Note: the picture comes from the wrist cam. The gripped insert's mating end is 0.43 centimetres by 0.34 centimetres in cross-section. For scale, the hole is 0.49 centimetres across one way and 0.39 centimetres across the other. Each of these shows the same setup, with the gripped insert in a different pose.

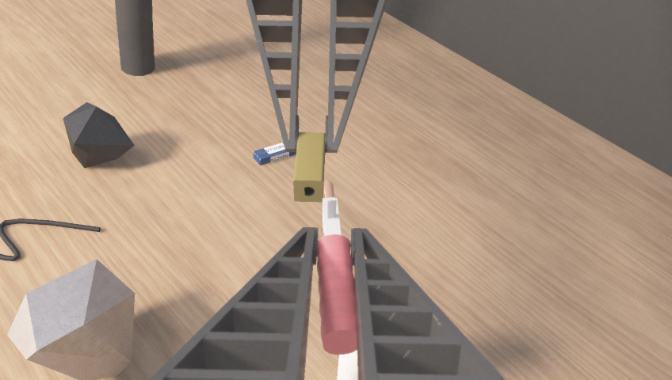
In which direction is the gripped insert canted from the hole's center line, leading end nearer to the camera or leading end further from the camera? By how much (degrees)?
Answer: 4° further

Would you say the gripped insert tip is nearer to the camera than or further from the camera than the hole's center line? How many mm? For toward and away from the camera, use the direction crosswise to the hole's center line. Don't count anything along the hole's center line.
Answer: 7.6 mm nearer

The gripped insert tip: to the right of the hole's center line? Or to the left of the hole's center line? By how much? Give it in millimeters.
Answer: 7.0 mm right

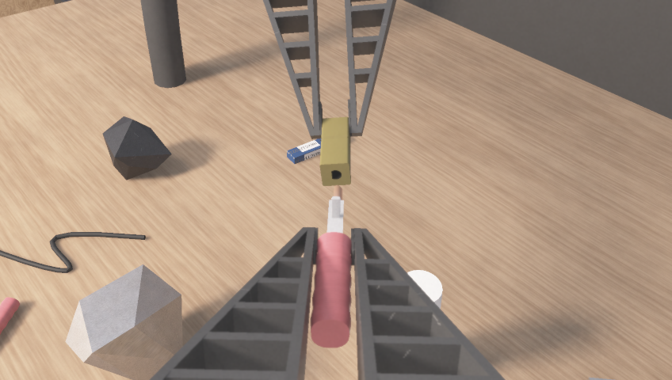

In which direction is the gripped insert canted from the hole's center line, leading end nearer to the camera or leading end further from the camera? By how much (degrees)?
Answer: 9° further

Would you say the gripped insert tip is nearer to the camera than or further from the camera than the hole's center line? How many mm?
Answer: 1.3 mm nearer

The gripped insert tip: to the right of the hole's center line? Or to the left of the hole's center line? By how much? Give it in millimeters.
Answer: 0.8 mm right

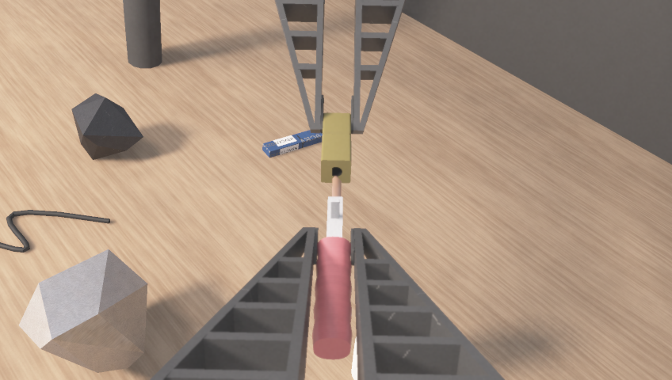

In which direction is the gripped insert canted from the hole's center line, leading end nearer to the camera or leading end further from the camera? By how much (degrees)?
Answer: 0°

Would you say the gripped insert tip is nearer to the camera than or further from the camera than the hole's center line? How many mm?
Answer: 0.0 mm

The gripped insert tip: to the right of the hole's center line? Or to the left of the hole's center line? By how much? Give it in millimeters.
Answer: 0.0 mm

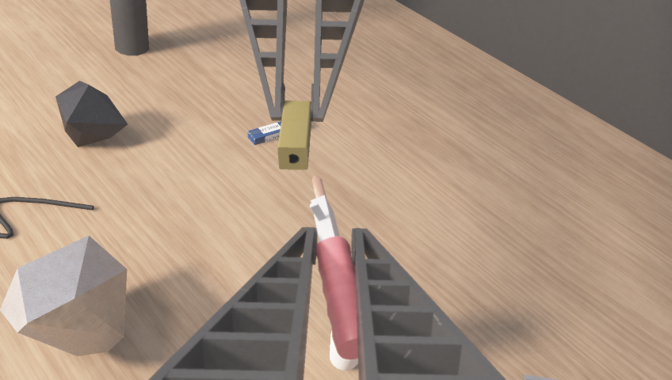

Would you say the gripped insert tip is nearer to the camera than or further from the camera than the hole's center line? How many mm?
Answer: 1.1 mm nearer

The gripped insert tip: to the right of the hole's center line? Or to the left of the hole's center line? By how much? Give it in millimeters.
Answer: 9.1 mm right

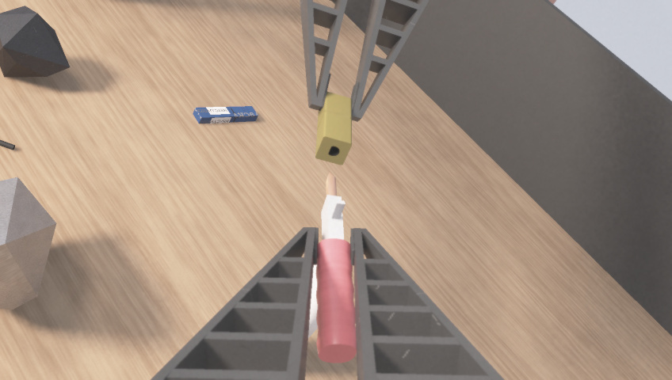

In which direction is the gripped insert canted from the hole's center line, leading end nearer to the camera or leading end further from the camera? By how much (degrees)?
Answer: 3° nearer

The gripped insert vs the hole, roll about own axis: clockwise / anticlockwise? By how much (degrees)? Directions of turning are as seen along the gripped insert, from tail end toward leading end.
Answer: 5° anticlockwise

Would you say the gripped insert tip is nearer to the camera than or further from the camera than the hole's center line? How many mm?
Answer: 3.2 mm further

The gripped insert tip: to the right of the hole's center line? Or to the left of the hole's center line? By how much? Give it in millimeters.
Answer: 1.0 mm left

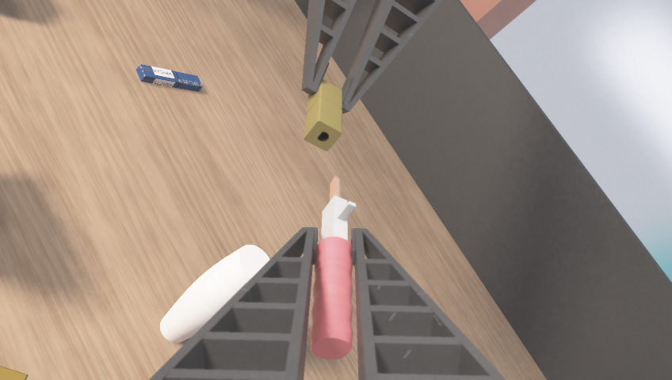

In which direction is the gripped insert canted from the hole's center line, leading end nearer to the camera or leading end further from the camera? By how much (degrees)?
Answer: 0°

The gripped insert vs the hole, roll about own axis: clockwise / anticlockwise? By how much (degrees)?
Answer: 5° anticlockwise

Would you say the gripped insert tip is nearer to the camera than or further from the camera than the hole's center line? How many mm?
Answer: 4.0 mm further

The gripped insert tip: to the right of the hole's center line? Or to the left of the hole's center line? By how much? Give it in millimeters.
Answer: 5.4 mm right

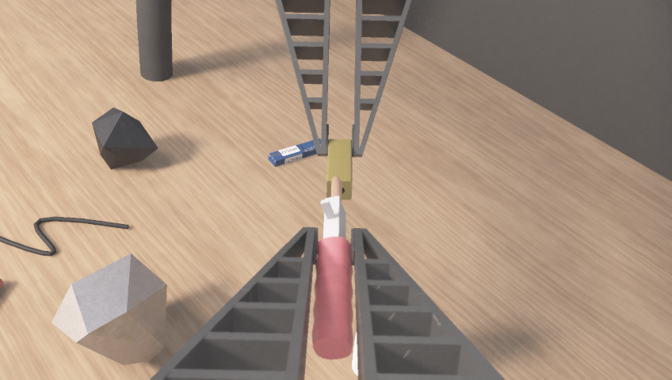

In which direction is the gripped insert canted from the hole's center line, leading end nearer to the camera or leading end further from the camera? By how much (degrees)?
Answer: 0°

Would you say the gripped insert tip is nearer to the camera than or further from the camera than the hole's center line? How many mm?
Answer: 31.9 mm nearer

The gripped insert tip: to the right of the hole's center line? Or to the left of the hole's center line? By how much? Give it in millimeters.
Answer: 1.4 mm left

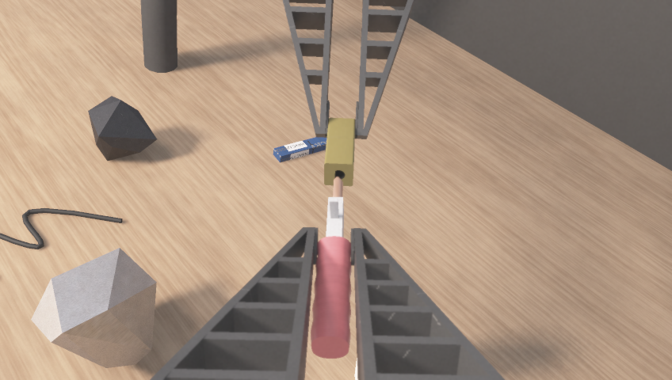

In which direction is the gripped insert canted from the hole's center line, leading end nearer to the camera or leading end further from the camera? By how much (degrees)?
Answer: 0°

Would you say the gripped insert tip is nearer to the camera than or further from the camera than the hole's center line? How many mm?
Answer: 4.5 mm nearer

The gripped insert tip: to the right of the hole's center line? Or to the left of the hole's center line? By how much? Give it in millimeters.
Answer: 0.4 mm left
